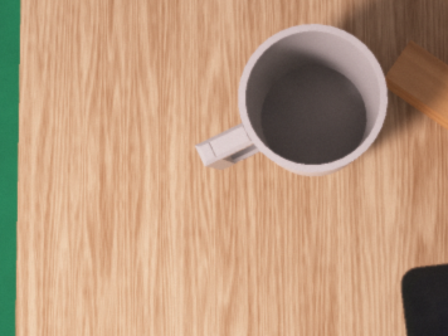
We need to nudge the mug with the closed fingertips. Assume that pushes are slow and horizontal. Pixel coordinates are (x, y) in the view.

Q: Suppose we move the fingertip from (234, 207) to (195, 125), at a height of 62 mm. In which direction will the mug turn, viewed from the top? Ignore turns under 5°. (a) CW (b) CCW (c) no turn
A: a
